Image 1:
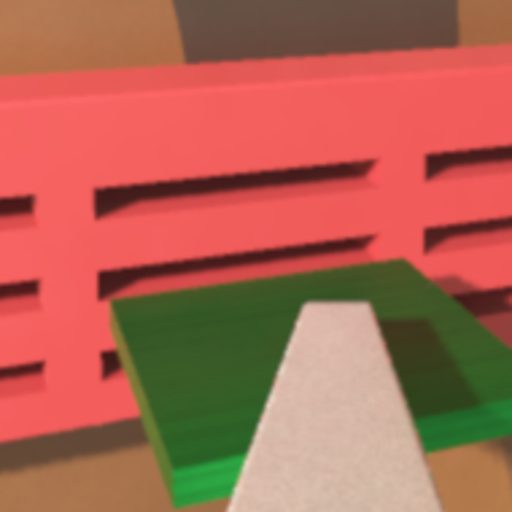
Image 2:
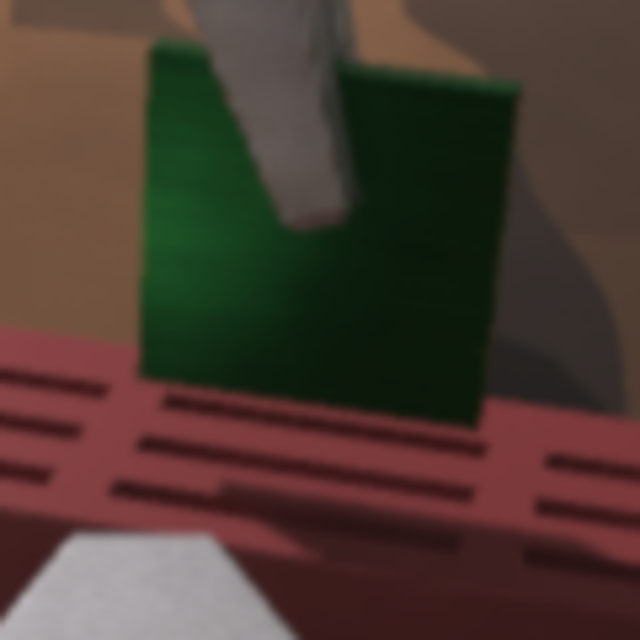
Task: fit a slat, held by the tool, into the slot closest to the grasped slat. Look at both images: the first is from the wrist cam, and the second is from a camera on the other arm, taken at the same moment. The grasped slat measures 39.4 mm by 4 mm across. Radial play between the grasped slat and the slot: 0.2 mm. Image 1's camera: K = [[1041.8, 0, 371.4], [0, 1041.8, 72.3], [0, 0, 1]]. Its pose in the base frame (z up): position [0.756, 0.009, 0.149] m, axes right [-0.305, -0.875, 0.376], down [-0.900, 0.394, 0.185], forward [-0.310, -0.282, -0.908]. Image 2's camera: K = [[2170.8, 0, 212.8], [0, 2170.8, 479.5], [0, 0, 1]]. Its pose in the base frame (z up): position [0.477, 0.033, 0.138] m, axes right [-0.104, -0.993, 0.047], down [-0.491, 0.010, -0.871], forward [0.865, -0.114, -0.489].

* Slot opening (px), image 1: (245, 266)
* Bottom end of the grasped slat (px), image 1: (264, 290)
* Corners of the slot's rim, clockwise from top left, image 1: (96, 270), (380, 233), (379, 262), (97, 302)
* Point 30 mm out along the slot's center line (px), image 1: (317, 361)
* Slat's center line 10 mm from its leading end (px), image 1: (287, 321)
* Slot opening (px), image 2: (303, 468)
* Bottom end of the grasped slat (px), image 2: (308, 399)
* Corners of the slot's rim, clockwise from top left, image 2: (142, 433), (477, 486), (471, 505), (132, 450)
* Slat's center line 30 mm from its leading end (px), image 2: (327, 149)
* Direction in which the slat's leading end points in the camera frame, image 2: [-0.04, 0.87, 0.49]
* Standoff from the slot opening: 9 mm
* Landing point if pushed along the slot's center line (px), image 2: (303, 468)
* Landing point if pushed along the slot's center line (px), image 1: (245, 266)
